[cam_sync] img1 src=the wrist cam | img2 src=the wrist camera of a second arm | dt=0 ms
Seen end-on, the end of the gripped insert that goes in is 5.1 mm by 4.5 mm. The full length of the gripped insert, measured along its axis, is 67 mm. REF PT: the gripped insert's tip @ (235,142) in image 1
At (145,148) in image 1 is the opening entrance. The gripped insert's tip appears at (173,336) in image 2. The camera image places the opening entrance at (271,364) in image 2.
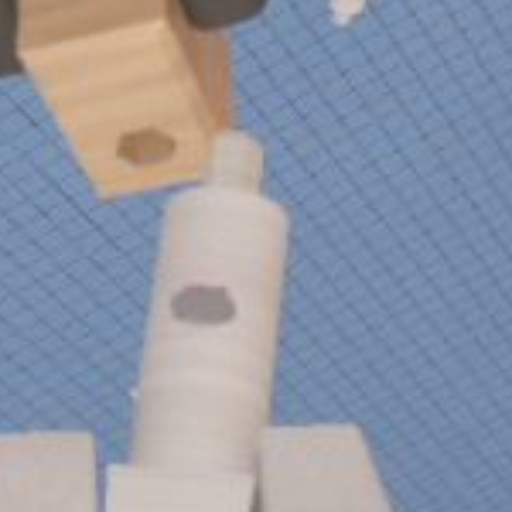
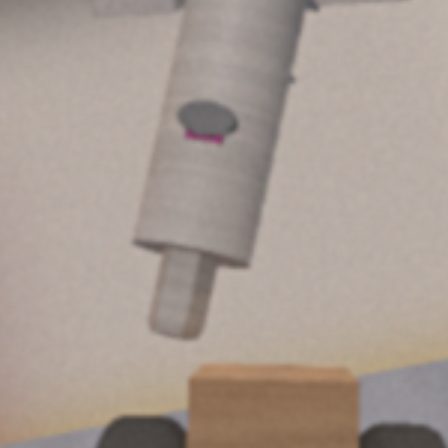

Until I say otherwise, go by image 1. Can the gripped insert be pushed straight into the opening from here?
Not yet. Swing the gripped insert's tail end 9° to the right and 7° nearer to the camera, pivoting on its tip. Roll it 10° anticlockwise, as seen from its tail end. Shift the gripped insert 8 mm to the left and 3 mm further from the camera. Then slide it straight in.
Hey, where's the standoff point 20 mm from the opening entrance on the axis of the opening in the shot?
(149,338)
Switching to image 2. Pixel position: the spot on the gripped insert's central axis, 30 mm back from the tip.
(244,9)
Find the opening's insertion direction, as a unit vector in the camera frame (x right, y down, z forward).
[-0.03, 1.00, -0.04]
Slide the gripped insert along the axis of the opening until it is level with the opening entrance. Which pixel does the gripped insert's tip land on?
(172,362)
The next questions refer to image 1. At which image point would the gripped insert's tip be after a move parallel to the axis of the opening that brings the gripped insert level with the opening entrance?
(234,122)
